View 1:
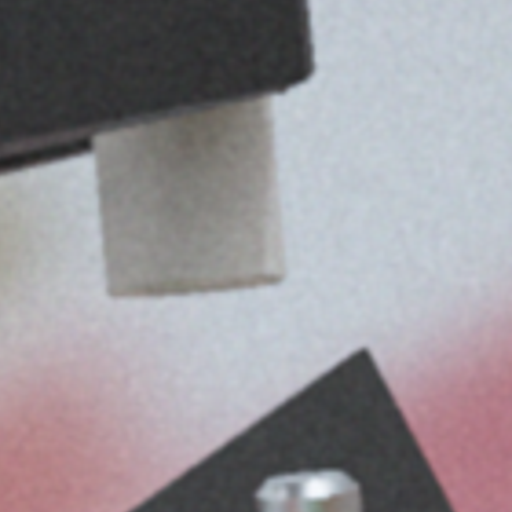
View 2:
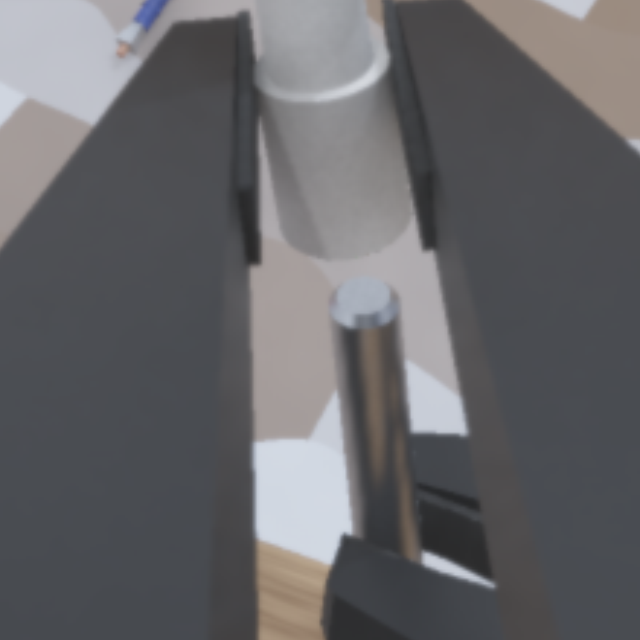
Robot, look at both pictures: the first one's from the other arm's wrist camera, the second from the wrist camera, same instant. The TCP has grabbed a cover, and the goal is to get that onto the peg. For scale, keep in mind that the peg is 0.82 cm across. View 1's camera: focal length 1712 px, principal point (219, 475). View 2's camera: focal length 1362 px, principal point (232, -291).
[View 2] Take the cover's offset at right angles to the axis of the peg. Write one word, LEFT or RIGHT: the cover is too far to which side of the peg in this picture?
LEFT

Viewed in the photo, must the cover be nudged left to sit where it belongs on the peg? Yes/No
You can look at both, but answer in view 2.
No

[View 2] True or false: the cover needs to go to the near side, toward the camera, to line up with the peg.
False

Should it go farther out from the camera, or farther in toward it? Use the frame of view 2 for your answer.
Farther out from the camera, 7.1 mm.

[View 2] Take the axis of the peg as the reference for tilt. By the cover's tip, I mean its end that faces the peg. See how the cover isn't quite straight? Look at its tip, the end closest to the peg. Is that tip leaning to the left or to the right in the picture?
Right

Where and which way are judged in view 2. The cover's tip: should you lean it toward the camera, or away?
away

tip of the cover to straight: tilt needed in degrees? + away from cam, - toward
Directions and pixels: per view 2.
+2°
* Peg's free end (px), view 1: (305, 477)
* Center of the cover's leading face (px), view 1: (197, 289)
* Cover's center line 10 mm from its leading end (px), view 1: (185, 160)
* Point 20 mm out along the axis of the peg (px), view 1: (281, 224)
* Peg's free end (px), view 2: (363, 295)
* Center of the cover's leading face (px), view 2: (346, 218)
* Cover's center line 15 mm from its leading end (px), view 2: (325, 91)
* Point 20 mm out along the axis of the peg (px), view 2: (348, 142)
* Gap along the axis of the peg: 15.7 mm
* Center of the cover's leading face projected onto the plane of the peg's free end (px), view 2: (358, 341)
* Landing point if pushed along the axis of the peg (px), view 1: (217, 488)
